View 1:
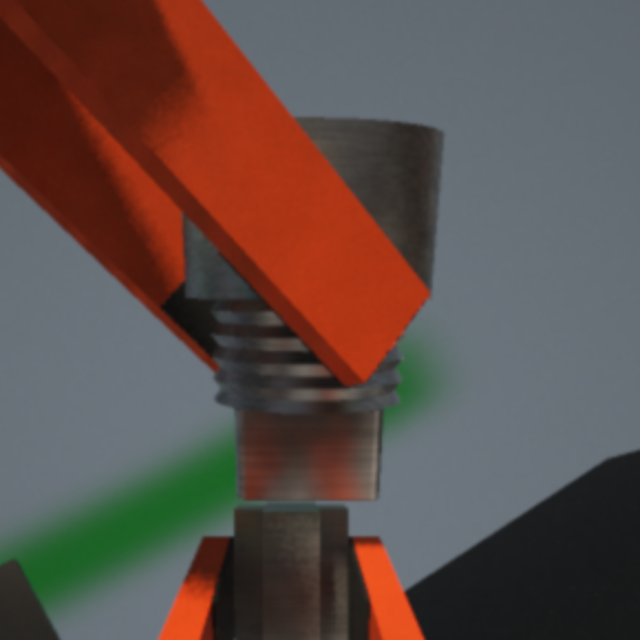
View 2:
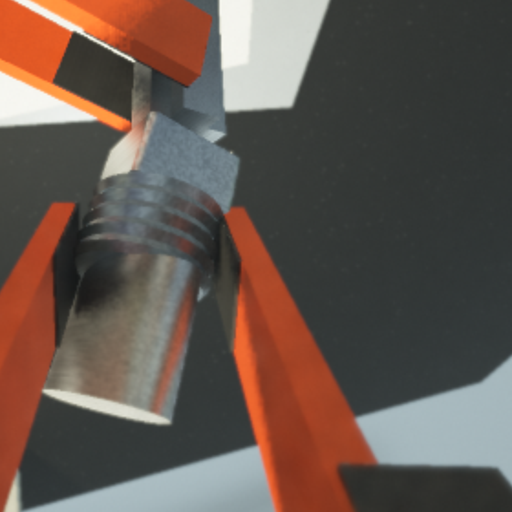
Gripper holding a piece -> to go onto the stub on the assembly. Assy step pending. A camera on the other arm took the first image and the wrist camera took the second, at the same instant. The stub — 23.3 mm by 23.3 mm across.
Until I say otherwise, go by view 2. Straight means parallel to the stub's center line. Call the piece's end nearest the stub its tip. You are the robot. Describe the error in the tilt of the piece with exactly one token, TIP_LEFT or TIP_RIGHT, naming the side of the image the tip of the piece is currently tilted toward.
TIP_RIGHT

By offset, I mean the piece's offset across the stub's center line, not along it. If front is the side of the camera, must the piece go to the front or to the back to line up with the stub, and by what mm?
To the front, 2.7 mm.

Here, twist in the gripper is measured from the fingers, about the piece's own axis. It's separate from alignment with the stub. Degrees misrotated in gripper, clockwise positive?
+28°

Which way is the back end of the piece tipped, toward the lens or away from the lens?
Toward the lens

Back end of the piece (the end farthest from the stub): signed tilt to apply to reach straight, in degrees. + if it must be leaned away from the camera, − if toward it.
8°

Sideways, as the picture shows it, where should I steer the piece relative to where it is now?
Further right

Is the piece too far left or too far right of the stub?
left

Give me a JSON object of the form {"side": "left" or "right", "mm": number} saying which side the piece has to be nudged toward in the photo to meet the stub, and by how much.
{"side": "right", "mm": 1.7}
